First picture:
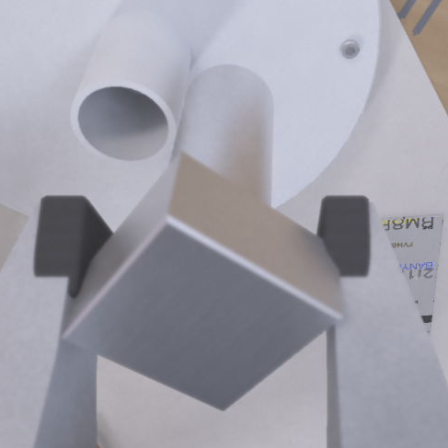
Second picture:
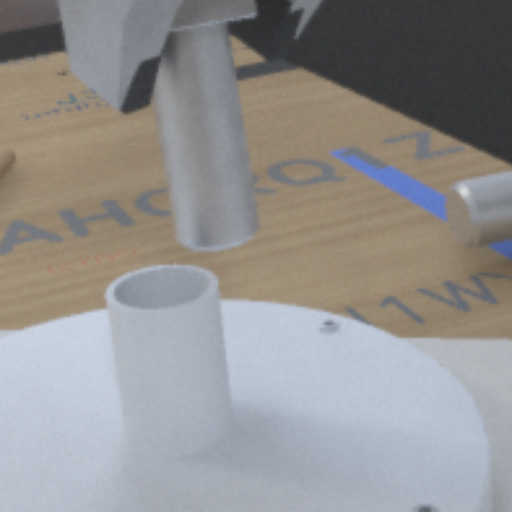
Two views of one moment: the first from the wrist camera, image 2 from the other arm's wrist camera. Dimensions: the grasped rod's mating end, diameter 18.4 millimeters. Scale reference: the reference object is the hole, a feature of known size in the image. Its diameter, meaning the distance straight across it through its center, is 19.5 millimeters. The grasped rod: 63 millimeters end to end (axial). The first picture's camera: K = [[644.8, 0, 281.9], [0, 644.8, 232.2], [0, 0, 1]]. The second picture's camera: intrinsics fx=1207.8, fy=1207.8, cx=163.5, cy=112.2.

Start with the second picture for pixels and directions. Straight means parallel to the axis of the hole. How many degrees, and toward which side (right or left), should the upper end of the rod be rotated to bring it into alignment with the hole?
3° to the right
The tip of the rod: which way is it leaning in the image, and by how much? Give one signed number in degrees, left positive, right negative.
-3°
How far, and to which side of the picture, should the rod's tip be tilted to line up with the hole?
3° to the left
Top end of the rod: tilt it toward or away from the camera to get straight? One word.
toward
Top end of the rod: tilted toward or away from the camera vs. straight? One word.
away
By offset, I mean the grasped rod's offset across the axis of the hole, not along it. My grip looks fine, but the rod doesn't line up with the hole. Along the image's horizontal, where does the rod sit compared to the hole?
To the right of it.
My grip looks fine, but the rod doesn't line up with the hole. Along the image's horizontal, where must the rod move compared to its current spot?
To the left of it.
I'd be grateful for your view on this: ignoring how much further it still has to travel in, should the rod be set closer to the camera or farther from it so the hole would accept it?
closer
